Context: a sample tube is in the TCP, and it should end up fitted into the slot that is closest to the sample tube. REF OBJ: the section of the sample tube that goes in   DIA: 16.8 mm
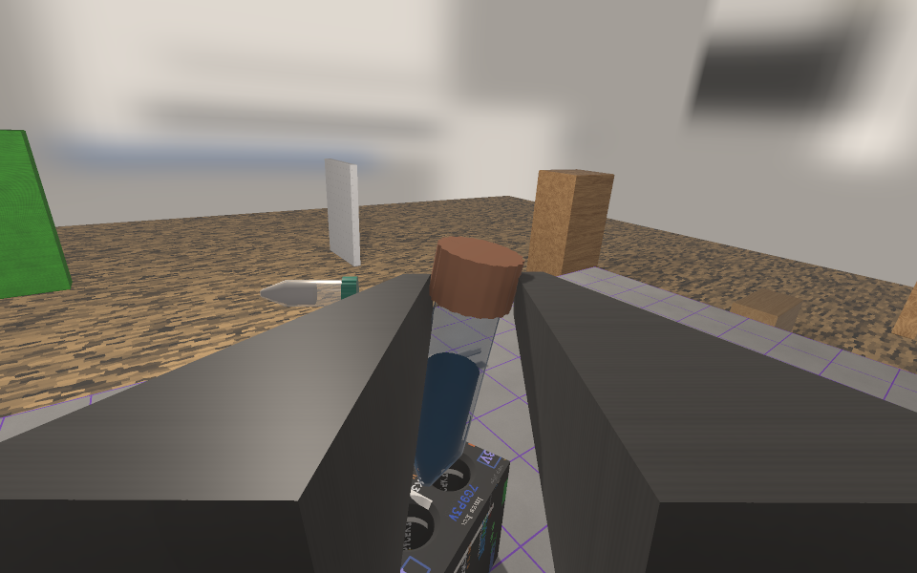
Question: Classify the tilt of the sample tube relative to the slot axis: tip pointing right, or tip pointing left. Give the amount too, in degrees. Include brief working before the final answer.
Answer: Tip at (426, 480)
50 mm back along its center line: (460, 337)
If it were straight, that would be at (431, 333)
The difference has a component of 29.3 px right
At about 3.88 px/mm, that's 29.3 / 3.88 = 7.6 mm
Its tail end leans asin(7.6 / 50) = 9° that way, so its tip points left
Answer: Left, 9°

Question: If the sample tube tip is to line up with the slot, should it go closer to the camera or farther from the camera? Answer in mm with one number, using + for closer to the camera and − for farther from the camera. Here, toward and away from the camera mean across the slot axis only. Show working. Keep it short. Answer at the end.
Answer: Tip at (426, 480), slot at (409, 521)
Gap along the axis ≈ 26.0 mm
Pushed straight in, it lands at (424, 541)
Its miss has a component of 20.2 px closer to the camera
Scale that way ≈ 2.79 px/mm
Offset = 20.2 / 2.79 = 7.2 mm
Answer: -7.2

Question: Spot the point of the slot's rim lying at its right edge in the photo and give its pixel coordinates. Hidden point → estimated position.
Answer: (434, 520)

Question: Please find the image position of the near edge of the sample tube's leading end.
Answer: (426, 486)

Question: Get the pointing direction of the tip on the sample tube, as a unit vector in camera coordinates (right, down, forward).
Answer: [-0.21, 0.91, 0.36]

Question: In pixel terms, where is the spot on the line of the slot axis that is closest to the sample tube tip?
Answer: (410, 462)
